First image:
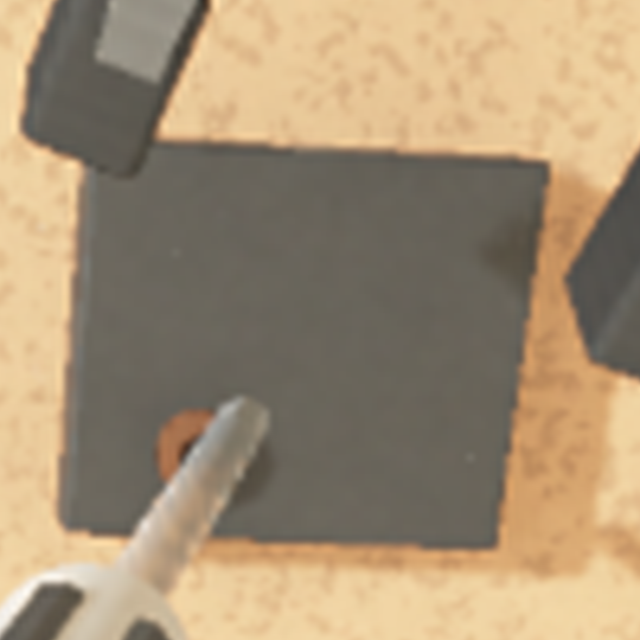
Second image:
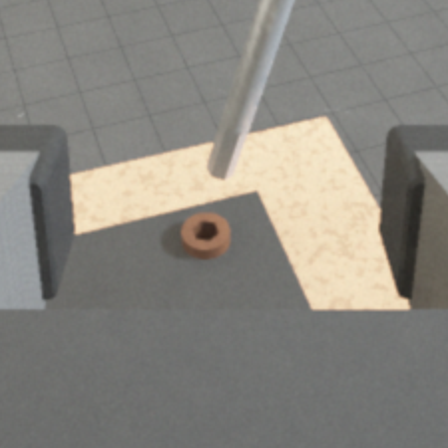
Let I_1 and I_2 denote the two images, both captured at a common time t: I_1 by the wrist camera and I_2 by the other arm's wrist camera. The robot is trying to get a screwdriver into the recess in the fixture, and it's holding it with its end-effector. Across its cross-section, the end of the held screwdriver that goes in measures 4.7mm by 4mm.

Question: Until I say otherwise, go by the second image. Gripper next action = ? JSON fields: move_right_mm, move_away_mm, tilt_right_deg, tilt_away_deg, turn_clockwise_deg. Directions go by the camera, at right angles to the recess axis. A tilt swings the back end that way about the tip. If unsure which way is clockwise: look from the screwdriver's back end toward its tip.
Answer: {"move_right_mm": -2.7, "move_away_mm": 7.6, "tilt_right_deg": -16, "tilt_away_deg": -6, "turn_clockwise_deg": 3}
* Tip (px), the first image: (244, 419)
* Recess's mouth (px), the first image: (201, 456)
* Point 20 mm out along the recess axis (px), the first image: (234, 495)
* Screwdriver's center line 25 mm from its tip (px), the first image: (210, 473)
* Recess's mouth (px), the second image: (205, 230)
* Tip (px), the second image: (219, 172)
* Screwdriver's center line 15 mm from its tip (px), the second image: (243, 98)
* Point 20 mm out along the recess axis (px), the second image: (202, 156)
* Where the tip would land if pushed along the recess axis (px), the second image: (221, 262)
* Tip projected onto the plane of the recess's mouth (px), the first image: (203, 379)
